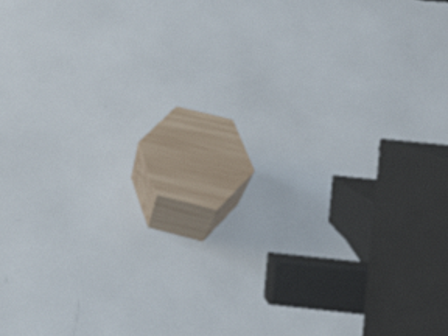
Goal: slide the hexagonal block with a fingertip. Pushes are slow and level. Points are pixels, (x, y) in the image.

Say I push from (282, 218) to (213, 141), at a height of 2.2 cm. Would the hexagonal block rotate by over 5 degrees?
Yes
